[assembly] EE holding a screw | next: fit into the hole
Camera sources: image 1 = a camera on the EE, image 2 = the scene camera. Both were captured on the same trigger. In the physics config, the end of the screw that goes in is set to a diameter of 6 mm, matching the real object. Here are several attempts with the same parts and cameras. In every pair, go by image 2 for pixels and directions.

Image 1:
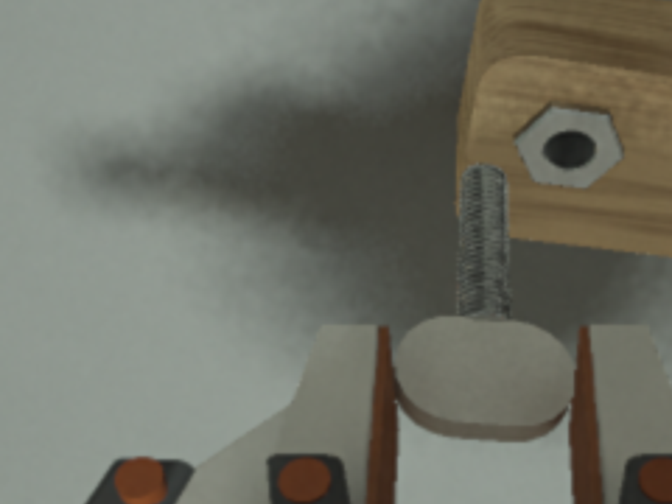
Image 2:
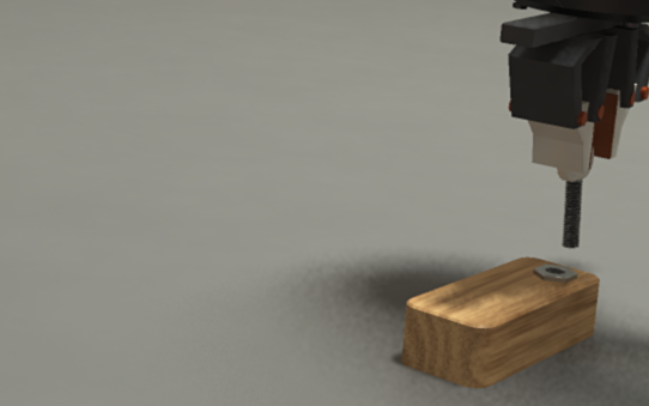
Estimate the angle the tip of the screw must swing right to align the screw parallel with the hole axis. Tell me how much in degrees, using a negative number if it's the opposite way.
-3
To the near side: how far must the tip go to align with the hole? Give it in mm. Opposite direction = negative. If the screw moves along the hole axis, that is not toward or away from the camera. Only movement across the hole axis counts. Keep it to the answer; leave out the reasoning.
10
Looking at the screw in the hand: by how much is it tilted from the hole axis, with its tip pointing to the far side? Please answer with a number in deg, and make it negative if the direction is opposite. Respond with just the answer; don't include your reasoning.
-1
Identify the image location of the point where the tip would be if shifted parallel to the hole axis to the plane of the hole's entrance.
(568, 262)

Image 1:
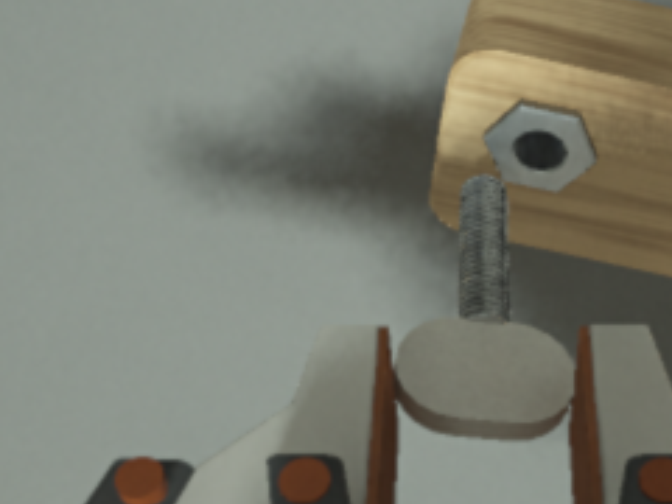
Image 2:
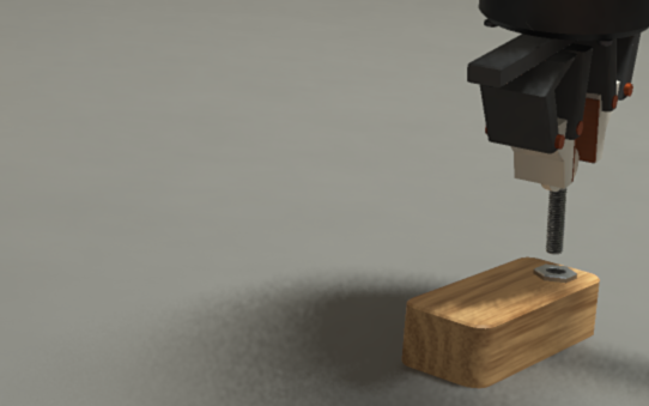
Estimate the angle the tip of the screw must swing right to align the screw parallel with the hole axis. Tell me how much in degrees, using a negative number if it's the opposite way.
-2
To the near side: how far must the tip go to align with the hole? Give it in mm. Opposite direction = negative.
7
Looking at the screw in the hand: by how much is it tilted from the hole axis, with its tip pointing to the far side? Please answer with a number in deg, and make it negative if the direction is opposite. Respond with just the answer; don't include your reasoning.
7
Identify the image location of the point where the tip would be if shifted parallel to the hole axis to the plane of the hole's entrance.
(552, 263)

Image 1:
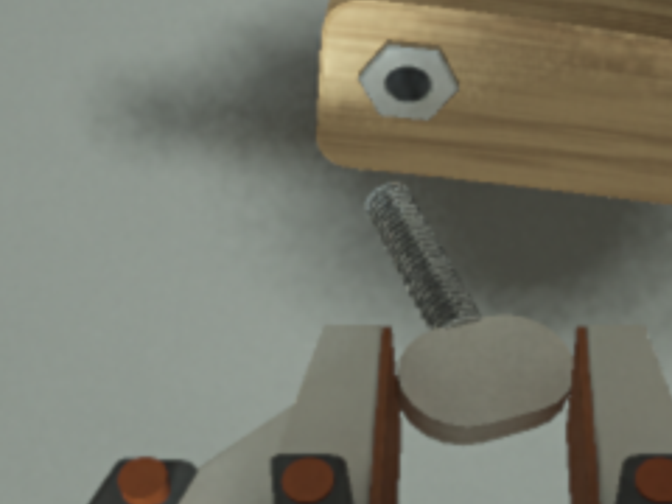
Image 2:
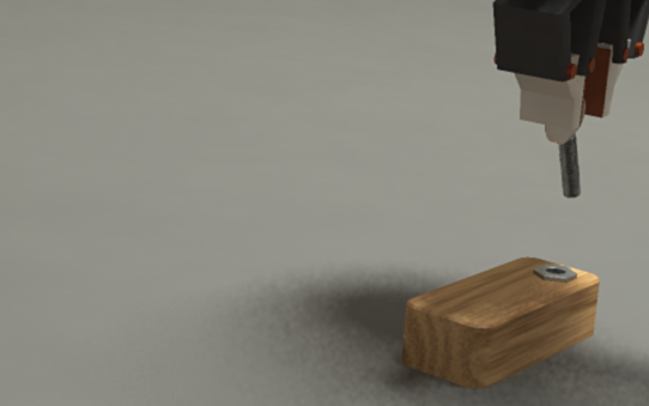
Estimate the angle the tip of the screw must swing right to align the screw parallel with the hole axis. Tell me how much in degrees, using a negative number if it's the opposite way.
-9
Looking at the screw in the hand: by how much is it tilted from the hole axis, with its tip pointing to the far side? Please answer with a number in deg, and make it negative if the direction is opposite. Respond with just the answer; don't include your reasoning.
22
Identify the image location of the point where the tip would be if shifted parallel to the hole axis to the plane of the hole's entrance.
(563, 271)

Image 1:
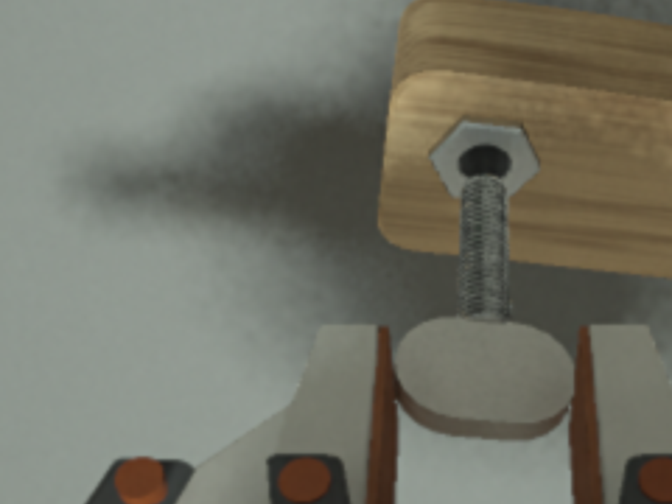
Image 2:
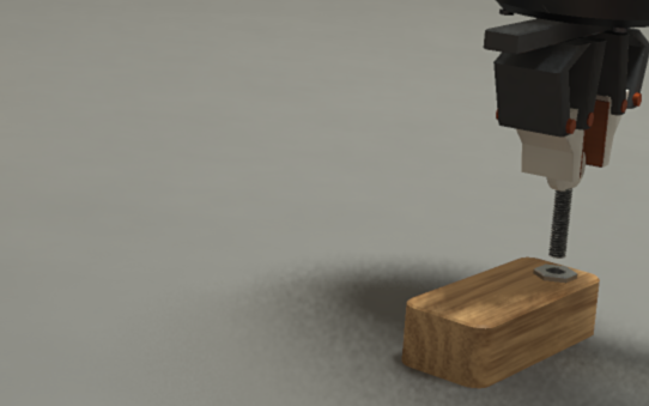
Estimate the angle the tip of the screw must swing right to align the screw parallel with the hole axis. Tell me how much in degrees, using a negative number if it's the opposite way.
0
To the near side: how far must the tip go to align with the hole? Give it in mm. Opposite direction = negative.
0
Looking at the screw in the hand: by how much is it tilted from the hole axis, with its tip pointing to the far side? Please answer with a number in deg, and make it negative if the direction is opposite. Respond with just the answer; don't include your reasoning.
0
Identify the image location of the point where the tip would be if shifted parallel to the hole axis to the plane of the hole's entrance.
(555, 270)

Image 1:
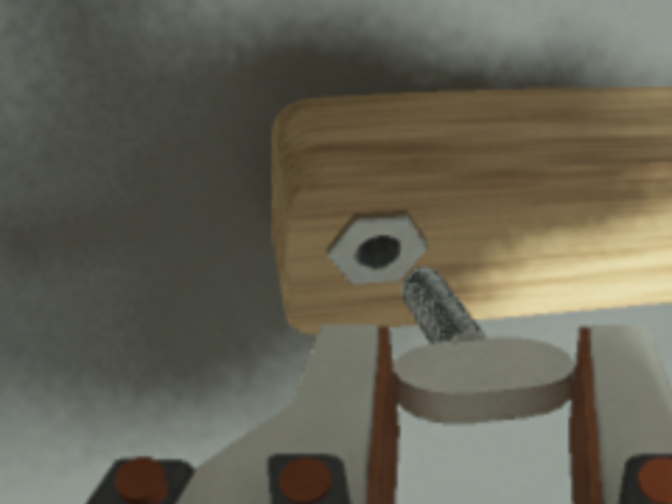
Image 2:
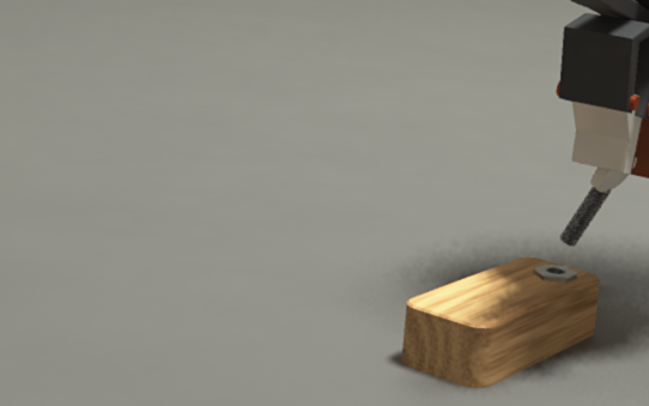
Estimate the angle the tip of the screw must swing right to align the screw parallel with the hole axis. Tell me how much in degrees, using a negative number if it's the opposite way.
24
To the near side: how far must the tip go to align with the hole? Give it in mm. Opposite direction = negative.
-5
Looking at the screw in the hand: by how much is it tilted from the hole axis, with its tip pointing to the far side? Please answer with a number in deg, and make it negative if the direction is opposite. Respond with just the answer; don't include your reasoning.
13
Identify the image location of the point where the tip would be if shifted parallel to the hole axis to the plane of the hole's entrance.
(563, 276)
